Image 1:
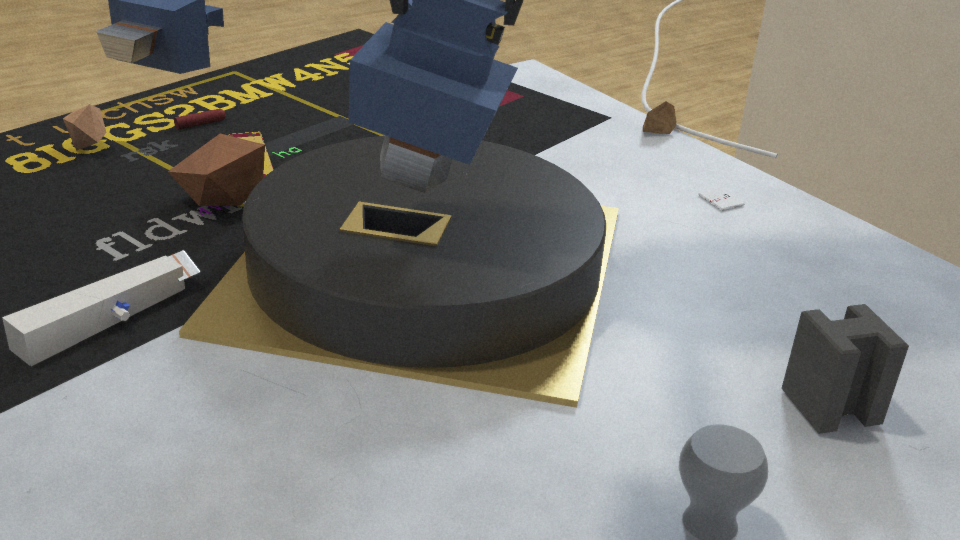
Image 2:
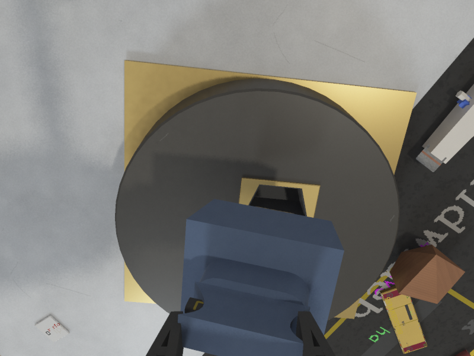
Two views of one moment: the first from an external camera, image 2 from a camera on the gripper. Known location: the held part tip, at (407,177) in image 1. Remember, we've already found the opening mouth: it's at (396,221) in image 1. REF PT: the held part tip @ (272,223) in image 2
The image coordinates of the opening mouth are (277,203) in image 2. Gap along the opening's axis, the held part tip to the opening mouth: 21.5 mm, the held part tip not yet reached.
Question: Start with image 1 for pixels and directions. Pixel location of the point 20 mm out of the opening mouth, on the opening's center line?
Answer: (396,179)
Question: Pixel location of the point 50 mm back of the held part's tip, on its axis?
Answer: (436,70)
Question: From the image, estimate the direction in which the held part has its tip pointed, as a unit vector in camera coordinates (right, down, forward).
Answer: [-0.26, 0.80, 0.54]
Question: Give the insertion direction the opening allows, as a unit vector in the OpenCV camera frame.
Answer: [-0.05, 0.85, 0.52]
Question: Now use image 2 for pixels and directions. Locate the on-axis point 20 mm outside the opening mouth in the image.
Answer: (281,221)
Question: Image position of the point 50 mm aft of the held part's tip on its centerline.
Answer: (256,283)
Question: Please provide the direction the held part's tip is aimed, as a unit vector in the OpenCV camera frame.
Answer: [0.20, -0.36, 0.91]
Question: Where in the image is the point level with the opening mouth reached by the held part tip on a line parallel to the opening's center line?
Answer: (269,203)
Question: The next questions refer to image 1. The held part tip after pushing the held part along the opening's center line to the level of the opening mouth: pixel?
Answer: (406,222)
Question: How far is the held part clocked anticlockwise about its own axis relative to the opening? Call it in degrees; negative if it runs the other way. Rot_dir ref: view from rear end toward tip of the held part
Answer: 0
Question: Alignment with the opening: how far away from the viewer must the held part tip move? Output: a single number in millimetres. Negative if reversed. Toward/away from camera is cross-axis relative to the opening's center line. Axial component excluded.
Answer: 1
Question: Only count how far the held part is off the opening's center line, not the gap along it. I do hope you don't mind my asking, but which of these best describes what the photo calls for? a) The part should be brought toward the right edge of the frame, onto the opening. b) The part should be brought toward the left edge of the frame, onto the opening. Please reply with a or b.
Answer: b
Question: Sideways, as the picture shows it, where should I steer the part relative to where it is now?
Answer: Further left
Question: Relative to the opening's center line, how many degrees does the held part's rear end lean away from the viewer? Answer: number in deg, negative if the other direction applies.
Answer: -4
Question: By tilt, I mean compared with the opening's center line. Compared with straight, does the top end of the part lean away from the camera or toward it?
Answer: toward
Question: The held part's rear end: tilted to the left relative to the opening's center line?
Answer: no
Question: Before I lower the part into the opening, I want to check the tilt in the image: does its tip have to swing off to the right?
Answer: Yes
